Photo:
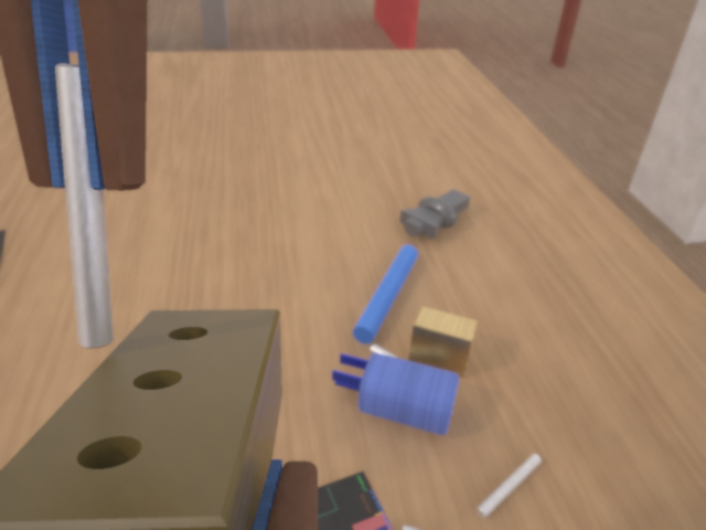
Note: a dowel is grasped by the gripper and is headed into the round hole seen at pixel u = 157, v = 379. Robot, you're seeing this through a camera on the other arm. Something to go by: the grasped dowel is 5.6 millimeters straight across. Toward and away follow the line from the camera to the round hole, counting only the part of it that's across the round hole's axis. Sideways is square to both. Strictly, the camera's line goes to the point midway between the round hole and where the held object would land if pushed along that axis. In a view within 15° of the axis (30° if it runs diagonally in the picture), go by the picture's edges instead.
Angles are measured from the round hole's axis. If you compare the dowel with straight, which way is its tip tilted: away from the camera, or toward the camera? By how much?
Away from the camera, 2 degrees
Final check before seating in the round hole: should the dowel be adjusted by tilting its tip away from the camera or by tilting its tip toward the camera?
It should be adjusted by tilting its tip 2° toward the camera.
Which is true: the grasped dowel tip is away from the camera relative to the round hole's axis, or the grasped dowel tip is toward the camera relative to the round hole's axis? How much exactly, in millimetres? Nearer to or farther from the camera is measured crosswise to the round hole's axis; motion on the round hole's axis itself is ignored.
Away, 15.6 mm
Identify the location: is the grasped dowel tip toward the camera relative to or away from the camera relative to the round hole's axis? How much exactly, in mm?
Away, 15.6 mm
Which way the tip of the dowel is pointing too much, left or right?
It points too much to the left.
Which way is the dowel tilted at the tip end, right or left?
Left
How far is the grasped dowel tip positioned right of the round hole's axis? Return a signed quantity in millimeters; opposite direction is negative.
-8.6
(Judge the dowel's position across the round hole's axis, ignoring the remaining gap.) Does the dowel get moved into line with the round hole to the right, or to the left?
right
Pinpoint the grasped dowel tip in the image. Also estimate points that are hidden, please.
(96, 343)
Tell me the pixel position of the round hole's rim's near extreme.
(159, 389)
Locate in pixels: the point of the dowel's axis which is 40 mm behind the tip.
(77, 98)
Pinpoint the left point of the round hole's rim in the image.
(132, 383)
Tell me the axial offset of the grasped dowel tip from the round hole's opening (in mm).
1.5 mm
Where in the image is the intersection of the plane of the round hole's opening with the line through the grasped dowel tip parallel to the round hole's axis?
(97, 351)
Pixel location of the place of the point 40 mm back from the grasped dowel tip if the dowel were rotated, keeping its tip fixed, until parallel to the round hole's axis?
(69, 98)
